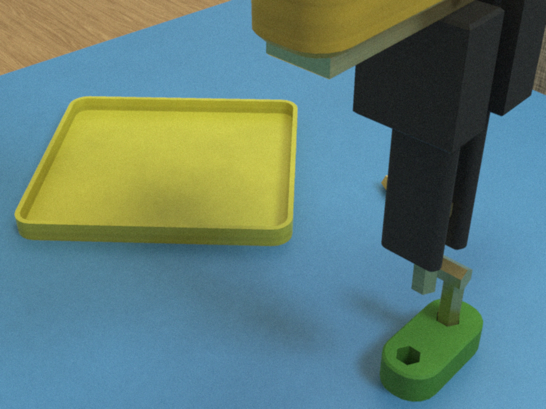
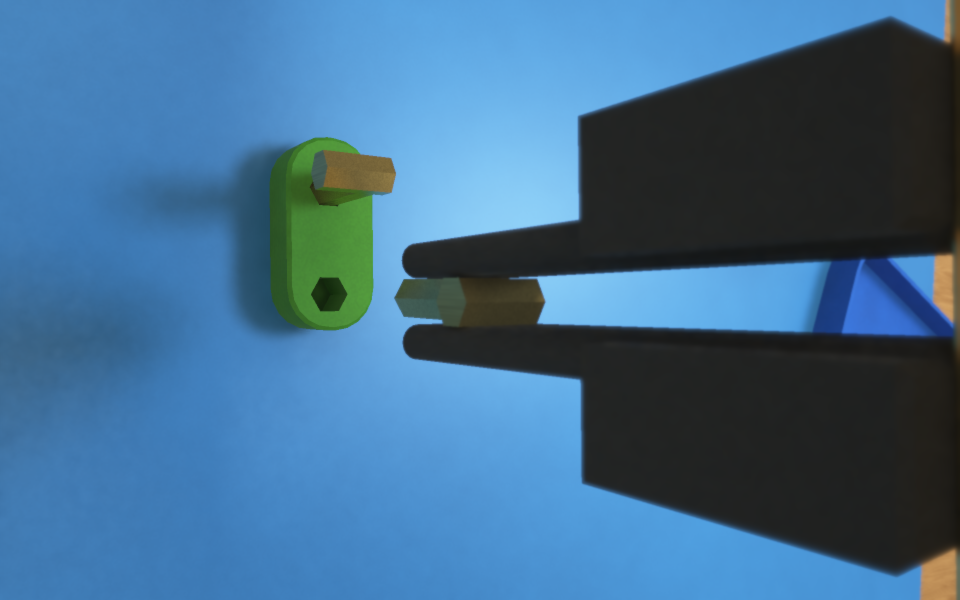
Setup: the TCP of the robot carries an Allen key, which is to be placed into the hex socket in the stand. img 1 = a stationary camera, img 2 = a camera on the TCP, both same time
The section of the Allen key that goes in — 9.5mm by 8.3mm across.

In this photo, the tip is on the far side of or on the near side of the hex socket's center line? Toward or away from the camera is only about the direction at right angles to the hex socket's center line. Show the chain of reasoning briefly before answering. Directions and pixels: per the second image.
The second image: tip at (411, 297), hex socket at (329, 294)
The first image: tip at (423, 287), hex socket at (408, 355)
Let g be the gap along the axis, d the offset away from the second image's camera, and s the offset downward in the second image
s ≈ 1.4 mm
In the second image it looks 17.8 mm out along the axis: 0.39 g + 0.92 d - 0.01 s = 17.8
In the first image it looks 24.6 mm out along the axis: 0.69 g - 0.34 d - 0.64 s = 24.6
Solving: g = 38.5 mm, d = 3.1 mm
=> Far side
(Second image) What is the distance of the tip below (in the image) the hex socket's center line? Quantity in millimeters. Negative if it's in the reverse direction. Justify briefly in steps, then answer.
Tip at (411, 297), hex socket at (329, 294)
Gap along the axis ≈ 38.3 mm
Pushed straight in, it lands at (340, 299)
Its miss has a component of 5.2 px toward the bottom of the picture
Scale that way ≈ 3.79 px/mm
Offset = 5.2 / 3.79 = 1.4 mm
=> 1.4
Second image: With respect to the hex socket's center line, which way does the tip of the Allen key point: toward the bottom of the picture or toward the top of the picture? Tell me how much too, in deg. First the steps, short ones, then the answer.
Tip at (411, 297)
30 mm back along its center line: (491, 300)
If it were straight, that would be at (491, 296)
The difference has a component of 4.3 px toward the bottom of the picture
At about 5.36 px/mm, that's 4.3 / 5.36 = 0.8 mm
Its tail end leans asin(0.8 / 30) = 2° that way, so its tip points toward the top of the picture
=> Up, 2°
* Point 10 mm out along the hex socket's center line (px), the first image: (410, 337)
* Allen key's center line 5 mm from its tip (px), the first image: (424, 276)
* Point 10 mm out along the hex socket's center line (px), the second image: (345, 293)
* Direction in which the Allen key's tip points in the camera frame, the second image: [-0.57, -0.02, 0.82]
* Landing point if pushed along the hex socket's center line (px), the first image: (412, 361)
